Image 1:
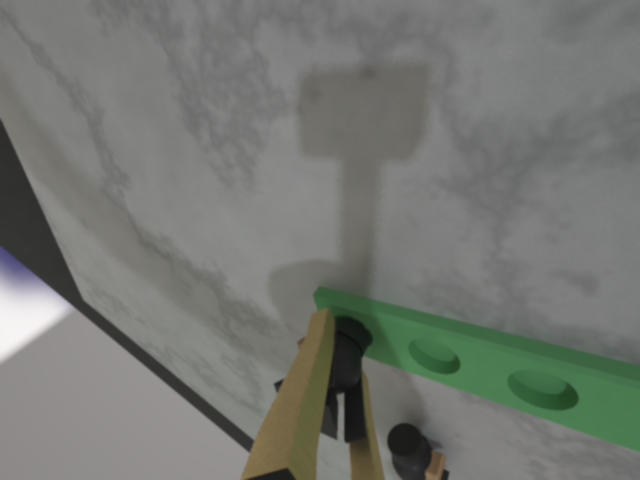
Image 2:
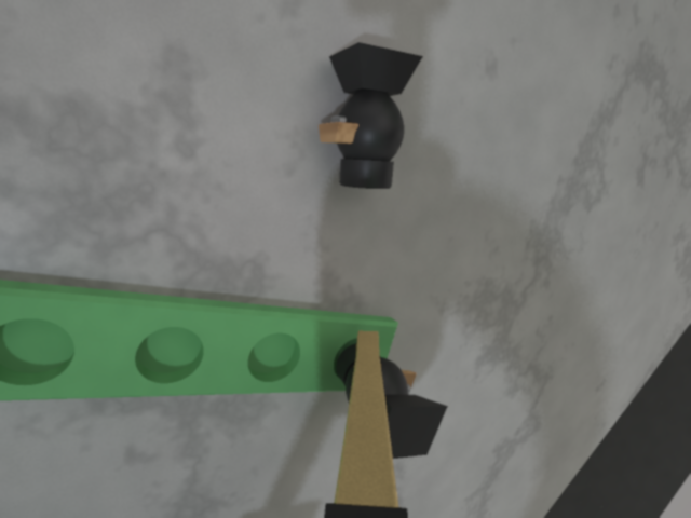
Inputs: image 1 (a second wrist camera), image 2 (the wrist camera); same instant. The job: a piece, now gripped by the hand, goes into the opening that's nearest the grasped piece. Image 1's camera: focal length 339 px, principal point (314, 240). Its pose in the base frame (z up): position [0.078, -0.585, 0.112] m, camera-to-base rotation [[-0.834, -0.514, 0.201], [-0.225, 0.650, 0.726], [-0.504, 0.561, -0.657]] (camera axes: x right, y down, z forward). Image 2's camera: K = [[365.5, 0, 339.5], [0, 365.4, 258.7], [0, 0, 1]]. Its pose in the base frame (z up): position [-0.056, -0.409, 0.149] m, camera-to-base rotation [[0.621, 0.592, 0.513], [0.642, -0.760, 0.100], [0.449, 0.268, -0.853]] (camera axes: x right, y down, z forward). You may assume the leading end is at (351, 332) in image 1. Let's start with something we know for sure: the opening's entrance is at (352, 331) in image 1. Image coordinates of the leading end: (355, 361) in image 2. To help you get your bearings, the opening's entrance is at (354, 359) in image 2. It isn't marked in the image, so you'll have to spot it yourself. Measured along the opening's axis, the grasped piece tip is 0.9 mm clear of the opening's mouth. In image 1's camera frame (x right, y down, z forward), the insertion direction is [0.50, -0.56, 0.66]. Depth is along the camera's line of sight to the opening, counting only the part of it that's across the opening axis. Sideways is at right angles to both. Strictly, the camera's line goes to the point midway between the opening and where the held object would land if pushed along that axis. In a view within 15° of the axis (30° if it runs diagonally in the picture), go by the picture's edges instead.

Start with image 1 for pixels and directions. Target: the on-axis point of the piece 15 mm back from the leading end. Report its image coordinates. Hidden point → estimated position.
(339, 352)
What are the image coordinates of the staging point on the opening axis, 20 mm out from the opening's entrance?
(334, 360)
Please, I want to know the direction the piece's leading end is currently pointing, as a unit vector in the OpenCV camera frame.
[0.49, -0.51, 0.71]
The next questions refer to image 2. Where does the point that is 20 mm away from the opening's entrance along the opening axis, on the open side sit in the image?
(376, 381)
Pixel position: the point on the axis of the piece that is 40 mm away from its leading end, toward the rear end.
(397, 416)
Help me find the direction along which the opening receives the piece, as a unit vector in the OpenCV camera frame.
[-0.45, -0.27, 0.85]
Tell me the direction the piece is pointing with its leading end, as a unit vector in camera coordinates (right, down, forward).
[-0.40, -0.32, 0.86]
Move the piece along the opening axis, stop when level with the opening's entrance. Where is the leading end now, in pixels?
(354, 360)
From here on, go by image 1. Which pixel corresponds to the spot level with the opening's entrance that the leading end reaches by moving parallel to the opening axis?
(352, 330)
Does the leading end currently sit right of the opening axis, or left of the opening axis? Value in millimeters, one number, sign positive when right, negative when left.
0.0
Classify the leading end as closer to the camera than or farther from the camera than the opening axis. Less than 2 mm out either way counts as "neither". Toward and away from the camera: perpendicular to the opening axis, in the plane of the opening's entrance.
neither
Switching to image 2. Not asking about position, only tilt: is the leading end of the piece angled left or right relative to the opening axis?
Right
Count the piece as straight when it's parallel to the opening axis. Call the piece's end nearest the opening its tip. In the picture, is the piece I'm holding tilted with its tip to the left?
No
